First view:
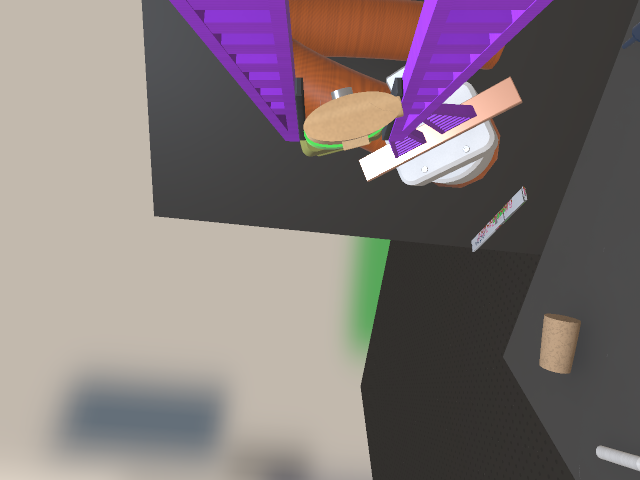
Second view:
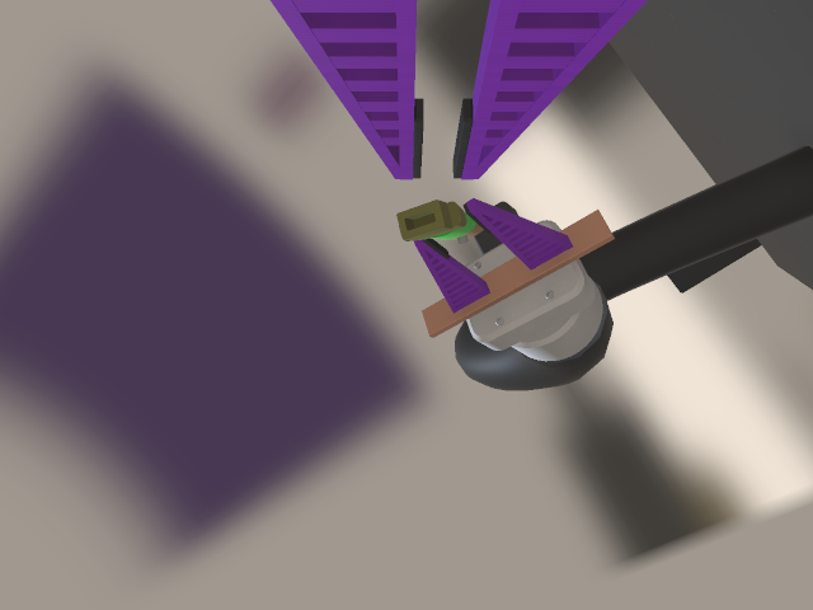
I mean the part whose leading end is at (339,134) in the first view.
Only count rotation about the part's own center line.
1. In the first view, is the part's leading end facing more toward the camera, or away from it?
away

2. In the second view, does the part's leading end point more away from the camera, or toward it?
toward

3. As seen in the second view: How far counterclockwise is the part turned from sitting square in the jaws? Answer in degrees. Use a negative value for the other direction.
-14
